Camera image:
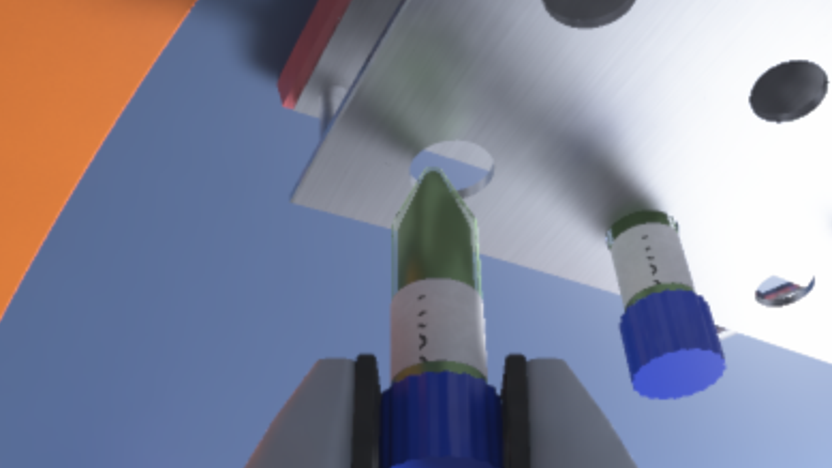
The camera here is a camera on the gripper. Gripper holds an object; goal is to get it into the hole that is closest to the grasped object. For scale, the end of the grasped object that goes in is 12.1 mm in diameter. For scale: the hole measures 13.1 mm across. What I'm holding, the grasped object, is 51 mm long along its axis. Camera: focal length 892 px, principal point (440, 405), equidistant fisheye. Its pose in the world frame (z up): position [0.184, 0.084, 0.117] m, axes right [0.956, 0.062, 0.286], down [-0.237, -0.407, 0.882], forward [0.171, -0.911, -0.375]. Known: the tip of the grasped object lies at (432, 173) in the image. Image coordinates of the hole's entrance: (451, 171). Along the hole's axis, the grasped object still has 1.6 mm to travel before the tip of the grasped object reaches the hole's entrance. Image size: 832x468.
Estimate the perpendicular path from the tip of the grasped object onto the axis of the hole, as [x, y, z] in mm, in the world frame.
[3.0, -1.3, 0.8]
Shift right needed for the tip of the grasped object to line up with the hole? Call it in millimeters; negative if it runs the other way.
3
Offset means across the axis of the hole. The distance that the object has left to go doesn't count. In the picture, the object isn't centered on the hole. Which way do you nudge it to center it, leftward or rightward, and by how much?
Rightward, 3 mm
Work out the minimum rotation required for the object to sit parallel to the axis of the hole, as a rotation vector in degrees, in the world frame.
[0, 3, 0]
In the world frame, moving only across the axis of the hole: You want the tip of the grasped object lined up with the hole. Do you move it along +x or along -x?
+x
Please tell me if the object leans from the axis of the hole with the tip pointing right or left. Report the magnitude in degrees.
3° right
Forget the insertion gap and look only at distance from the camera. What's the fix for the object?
Move it away from the camera.
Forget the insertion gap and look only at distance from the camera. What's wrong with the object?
Too close to the camera.
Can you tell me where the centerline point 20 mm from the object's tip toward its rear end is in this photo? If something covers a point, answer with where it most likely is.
(435, 278)
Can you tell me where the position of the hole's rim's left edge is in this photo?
(409, 176)
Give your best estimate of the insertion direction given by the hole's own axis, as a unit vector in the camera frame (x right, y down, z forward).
[-0.08, -0.87, 0.49]
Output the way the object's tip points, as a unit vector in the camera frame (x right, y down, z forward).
[-0.03, -0.87, 0.50]
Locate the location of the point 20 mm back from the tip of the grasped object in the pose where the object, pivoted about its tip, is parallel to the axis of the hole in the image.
(444, 278)
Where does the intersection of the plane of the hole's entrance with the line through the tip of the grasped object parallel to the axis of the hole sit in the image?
(432, 165)
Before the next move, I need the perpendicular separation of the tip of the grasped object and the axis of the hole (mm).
3
